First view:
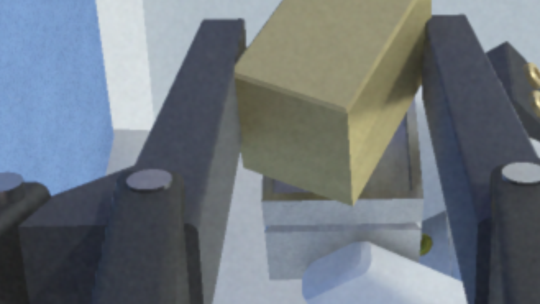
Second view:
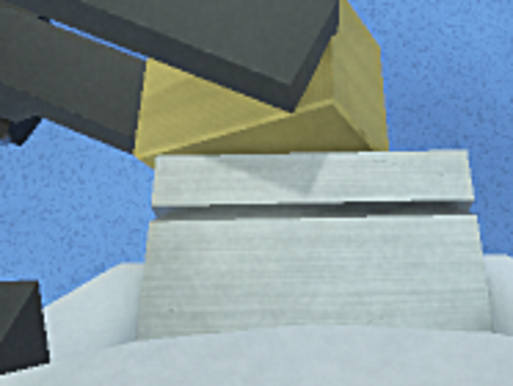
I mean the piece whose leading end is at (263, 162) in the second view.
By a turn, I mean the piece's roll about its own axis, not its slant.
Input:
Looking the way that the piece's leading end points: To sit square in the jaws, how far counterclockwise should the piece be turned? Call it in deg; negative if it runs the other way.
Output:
26
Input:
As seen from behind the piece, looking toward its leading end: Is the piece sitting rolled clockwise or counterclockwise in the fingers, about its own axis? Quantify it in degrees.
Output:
clockwise, 26°
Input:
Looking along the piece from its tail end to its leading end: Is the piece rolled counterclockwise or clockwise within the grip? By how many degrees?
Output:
clockwise, 26°
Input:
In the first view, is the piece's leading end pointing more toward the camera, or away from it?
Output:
away
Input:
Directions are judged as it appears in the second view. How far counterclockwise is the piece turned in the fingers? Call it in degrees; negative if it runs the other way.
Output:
26
